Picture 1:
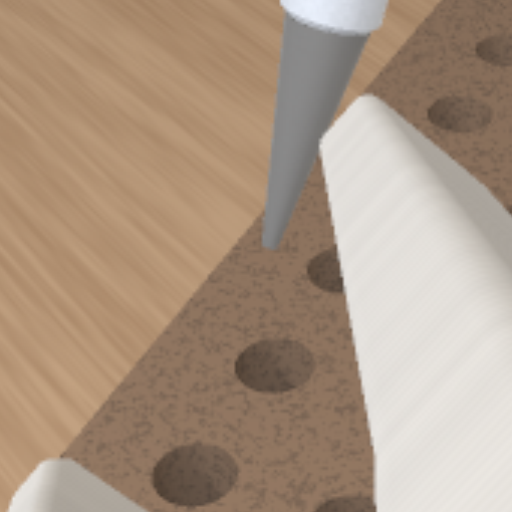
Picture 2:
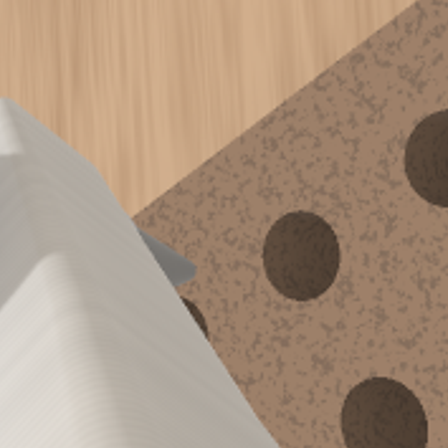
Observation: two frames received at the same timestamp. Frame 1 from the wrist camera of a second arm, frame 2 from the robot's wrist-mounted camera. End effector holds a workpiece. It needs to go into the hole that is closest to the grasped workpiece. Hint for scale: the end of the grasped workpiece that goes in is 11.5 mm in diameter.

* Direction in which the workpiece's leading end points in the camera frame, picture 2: [0.39, 0.09, 0.92]
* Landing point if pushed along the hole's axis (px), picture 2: [299, 270]
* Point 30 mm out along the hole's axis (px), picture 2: [155, 252]
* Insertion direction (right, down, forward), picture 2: [0.69, 0.06, 0.72]
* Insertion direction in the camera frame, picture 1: [0.02, 0.77, 0.64]
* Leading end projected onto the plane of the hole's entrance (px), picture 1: [281, 373]
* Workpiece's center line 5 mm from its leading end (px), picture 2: [174, 269]
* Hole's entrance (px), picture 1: [274, 365]
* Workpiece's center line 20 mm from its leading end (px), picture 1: [304, 112]
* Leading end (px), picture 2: [187, 270]
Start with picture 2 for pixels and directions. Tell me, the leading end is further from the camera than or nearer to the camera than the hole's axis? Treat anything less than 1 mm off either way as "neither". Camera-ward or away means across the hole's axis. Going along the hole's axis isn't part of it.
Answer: neither
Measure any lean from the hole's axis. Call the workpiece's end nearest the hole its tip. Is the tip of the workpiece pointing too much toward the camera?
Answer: No
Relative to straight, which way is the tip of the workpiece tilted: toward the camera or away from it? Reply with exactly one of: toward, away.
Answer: away
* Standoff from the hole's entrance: 24.0 mm
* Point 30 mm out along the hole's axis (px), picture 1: [260, 203]
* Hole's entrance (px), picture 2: [300, 255]
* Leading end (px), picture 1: [269, 245]
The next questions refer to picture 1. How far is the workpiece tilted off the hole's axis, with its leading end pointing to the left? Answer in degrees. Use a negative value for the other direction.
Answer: 17.3
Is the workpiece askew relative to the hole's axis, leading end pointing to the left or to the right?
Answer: Left
